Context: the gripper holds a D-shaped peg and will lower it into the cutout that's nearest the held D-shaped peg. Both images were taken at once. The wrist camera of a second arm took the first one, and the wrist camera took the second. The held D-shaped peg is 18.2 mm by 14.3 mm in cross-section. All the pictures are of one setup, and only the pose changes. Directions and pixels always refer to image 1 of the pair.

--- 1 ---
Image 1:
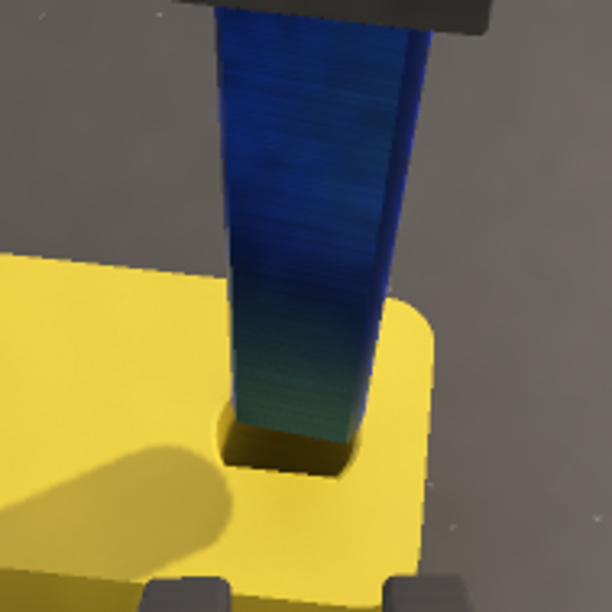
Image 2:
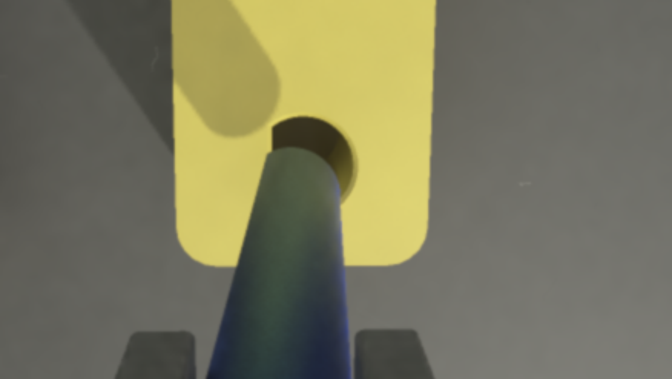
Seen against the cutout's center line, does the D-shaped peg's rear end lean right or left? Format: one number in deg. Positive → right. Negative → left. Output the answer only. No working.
1
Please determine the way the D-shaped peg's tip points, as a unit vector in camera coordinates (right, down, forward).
[-0.08, 0.50, 0.87]

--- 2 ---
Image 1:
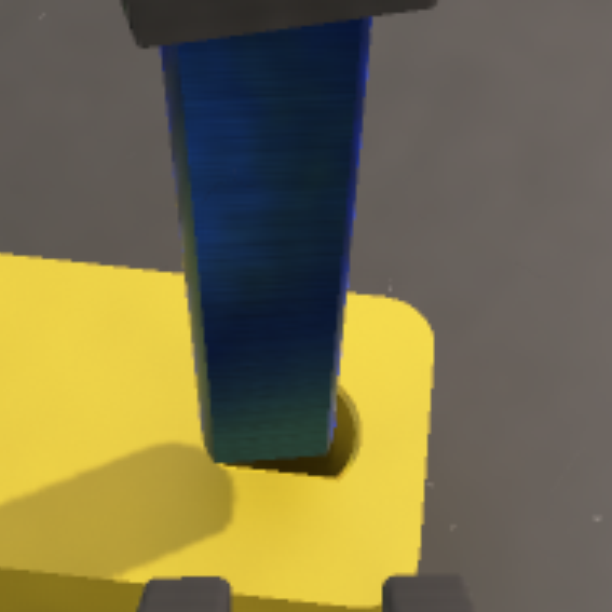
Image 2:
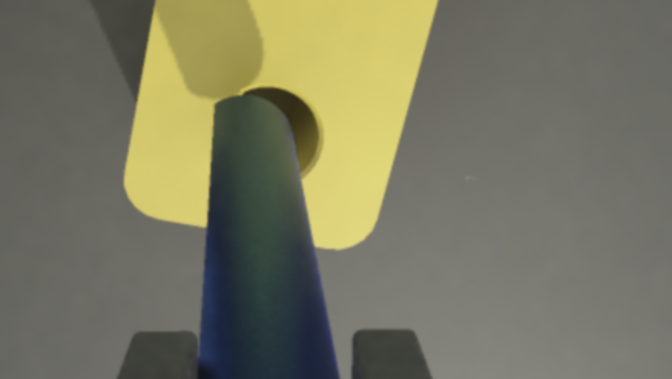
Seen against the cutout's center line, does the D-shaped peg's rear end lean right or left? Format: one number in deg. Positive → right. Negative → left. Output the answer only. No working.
0
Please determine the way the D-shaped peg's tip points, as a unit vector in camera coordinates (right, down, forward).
[-0.06, 0.54, 0.84]

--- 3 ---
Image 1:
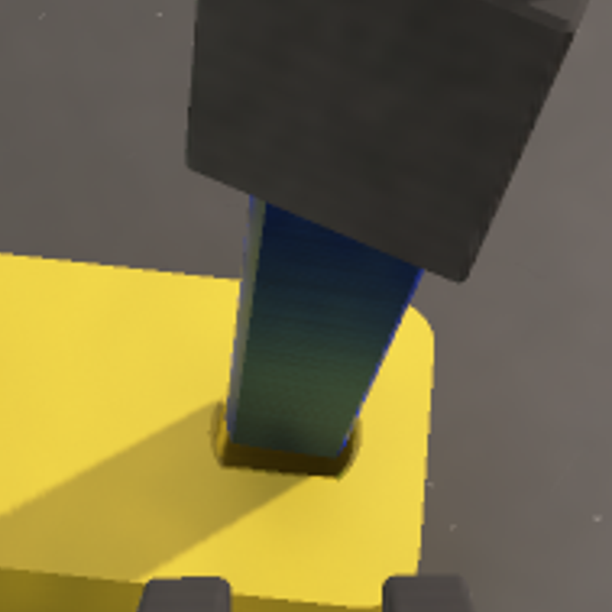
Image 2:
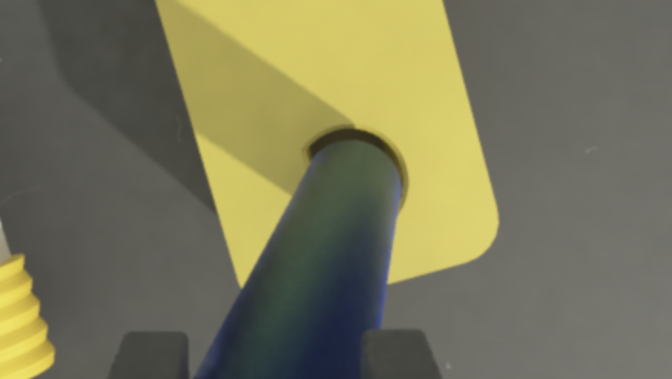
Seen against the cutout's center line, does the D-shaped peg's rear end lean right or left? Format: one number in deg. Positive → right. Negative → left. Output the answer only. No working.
4
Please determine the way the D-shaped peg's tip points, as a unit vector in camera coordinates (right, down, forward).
[-0.14, 0.37, 0.92]
